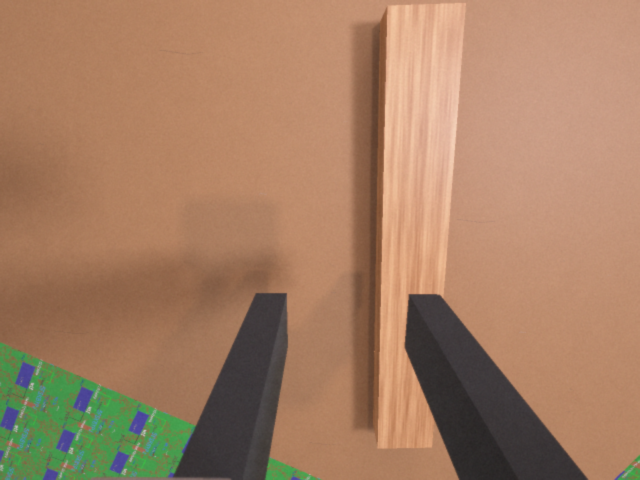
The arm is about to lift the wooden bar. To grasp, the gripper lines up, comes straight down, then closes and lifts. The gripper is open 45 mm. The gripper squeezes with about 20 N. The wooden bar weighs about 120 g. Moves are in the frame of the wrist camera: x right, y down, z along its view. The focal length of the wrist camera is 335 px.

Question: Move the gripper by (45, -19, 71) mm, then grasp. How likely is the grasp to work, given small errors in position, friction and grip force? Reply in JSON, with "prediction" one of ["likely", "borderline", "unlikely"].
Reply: {"prediction": "likely"}

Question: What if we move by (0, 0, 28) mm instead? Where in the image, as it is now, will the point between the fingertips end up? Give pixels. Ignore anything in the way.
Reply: (341, 304)

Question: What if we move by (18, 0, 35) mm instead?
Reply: (378, 302)
